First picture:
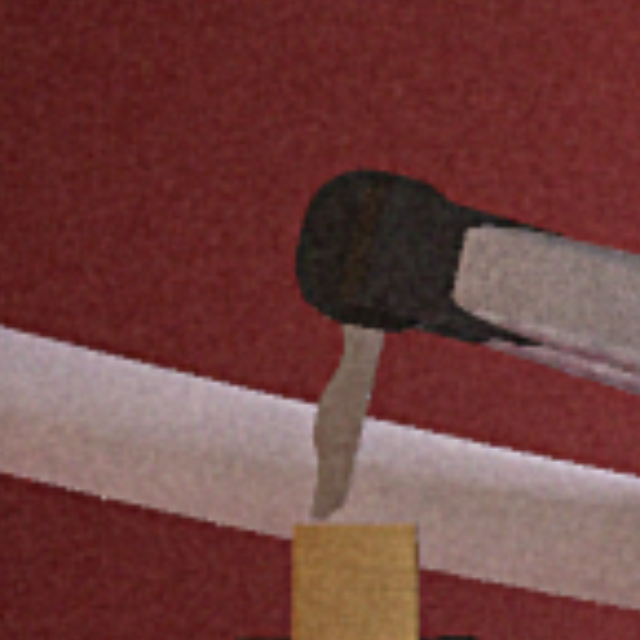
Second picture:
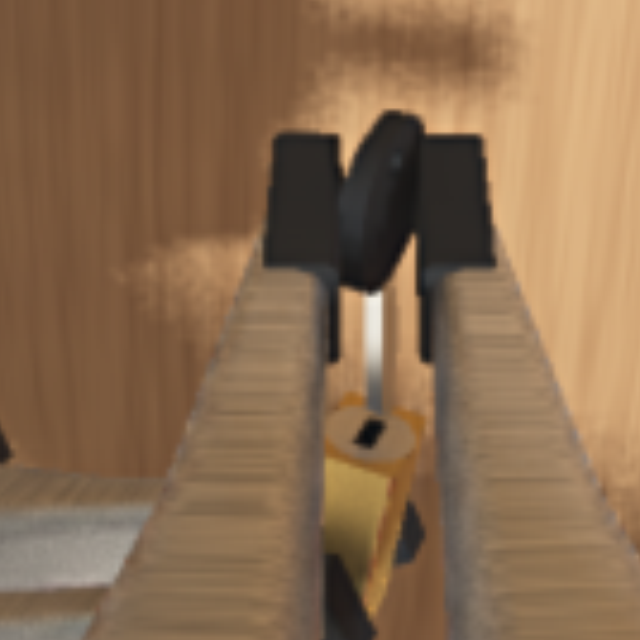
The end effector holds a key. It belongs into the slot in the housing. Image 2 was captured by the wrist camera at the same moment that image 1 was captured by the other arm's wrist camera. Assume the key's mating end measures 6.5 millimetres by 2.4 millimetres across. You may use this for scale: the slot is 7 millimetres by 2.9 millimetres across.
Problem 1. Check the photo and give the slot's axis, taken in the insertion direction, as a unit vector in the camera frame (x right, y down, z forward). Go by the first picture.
[0.01, 0.99, -0.12]

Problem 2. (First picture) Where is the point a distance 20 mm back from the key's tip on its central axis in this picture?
(350, 373)

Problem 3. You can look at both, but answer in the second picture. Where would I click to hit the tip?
(383, 410)

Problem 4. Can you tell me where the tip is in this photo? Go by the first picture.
(317, 519)

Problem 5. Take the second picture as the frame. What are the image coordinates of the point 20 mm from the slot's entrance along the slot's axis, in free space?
(396, 312)

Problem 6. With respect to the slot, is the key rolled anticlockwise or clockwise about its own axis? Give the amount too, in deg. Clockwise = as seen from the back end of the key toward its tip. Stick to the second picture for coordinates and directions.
3° clockwise

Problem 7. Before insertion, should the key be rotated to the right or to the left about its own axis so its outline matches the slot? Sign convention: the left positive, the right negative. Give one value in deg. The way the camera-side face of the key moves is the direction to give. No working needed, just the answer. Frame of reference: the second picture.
-3

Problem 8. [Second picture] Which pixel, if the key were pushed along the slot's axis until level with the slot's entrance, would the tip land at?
(382, 414)

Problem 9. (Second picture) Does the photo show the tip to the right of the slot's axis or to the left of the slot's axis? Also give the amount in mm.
1.1 mm right

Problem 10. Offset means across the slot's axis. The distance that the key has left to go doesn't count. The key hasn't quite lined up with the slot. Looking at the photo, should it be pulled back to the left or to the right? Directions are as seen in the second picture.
It should be pulled back to the left.

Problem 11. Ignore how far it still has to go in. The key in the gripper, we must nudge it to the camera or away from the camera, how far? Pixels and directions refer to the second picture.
To the camera, 5.0 mm.

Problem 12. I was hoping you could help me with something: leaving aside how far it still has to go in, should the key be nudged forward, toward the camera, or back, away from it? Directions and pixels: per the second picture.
forward

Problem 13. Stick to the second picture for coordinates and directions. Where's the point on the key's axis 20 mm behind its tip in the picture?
(382, 304)

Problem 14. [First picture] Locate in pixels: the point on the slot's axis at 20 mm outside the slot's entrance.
(355, 377)

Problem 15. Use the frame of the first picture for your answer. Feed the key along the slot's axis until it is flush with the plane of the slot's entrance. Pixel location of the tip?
(317, 524)

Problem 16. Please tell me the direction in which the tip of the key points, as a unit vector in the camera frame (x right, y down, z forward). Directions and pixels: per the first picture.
[-0.22, 0.98, -0.02]

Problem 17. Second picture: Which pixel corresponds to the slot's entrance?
(369, 433)

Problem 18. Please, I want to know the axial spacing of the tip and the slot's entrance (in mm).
0.8

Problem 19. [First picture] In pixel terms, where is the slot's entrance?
(355, 524)

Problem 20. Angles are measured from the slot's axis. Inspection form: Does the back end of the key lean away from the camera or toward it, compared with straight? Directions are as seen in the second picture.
The back end leans 11° toward the camera.
